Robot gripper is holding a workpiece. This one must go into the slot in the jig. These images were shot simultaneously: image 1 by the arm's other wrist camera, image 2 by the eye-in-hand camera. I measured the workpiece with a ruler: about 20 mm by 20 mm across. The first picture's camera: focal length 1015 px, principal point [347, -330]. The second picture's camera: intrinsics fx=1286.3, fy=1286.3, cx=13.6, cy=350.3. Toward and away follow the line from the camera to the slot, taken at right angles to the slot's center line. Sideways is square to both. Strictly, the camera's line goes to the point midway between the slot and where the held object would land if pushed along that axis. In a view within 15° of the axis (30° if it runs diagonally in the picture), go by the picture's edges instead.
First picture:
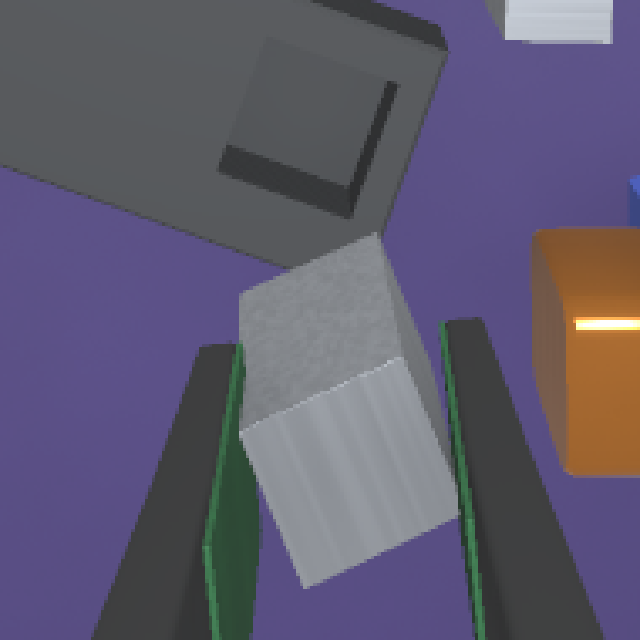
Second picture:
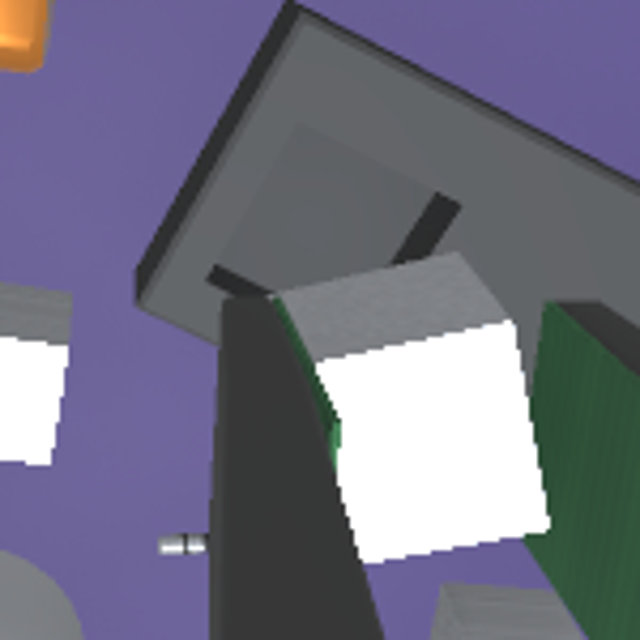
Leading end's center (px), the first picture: [336, 327]
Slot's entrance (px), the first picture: [308, 127]
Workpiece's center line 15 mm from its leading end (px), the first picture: [346, 410]
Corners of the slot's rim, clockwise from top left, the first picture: [266, 35], [399, 84], [350, 220], [216, 171]
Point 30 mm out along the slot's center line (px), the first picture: [305, 205]
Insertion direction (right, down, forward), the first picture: [-0.03, 0.03, 1.00]
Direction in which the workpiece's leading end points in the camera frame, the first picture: [-0.09, -0.03, 1.00]
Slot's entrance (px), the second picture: [331, 244]
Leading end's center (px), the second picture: [378, 362]
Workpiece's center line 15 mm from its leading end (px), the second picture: [398, 413]
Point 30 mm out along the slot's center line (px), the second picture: [368, 315]
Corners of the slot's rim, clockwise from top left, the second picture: [298, 120], [463, 205], [362, 359], [204, 281]
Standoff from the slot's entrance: 56 mm
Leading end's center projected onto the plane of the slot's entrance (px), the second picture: [305, 215]
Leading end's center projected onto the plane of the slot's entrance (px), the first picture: [331, 148]
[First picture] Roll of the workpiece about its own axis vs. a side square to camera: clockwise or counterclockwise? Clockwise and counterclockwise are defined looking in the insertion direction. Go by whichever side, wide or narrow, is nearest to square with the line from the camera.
Counterclockwise
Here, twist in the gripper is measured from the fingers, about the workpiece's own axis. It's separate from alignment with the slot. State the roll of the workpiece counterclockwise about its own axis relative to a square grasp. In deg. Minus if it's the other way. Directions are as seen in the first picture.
16
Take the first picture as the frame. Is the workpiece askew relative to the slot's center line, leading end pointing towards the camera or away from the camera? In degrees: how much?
3° towards
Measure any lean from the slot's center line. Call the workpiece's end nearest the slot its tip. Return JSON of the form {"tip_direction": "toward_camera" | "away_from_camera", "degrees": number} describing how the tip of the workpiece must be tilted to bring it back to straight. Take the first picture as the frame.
{"tip_direction": "away_from_camera", "degrees": 3}
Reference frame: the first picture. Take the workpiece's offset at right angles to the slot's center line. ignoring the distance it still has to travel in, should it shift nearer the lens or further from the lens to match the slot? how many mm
nearer the lens, 4 mm
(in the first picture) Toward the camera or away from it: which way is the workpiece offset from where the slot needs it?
Away
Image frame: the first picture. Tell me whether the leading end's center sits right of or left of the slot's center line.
Right
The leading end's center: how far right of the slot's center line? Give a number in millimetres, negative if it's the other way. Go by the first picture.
5
